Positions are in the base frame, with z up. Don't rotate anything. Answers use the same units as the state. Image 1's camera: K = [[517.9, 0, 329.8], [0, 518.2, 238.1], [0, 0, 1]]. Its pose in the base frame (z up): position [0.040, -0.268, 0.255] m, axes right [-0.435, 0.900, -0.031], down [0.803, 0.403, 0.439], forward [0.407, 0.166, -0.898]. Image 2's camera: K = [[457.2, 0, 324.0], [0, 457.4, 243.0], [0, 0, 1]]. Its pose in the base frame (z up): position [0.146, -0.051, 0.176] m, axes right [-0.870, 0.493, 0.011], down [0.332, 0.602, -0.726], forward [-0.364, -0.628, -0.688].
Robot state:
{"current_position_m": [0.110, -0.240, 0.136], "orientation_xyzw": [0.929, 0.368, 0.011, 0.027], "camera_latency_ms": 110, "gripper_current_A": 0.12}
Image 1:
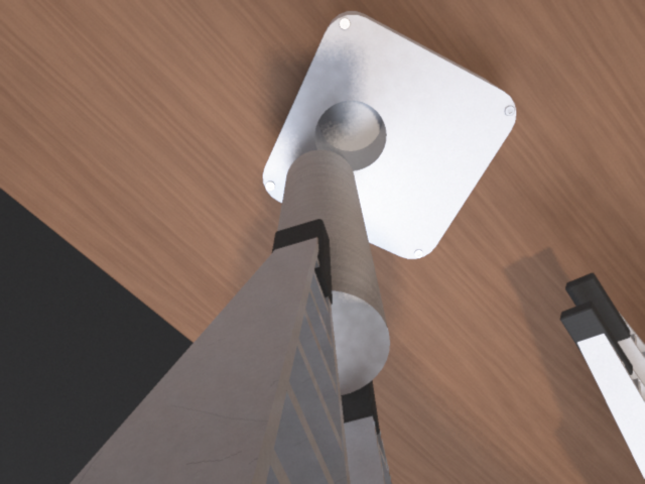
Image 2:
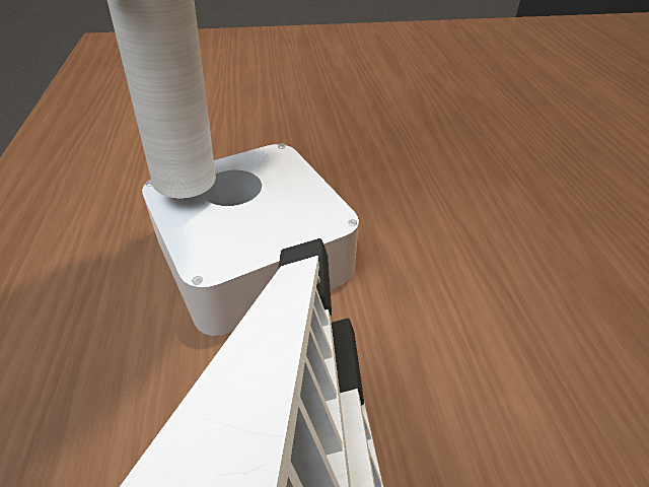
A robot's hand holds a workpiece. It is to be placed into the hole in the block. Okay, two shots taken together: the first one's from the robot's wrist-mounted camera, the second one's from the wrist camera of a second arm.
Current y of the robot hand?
-0.240 m

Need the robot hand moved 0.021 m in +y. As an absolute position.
[0.110, -0.219, 0.136]

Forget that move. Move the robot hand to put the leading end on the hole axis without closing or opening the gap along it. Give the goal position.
[0.088, -0.236, 0.136]
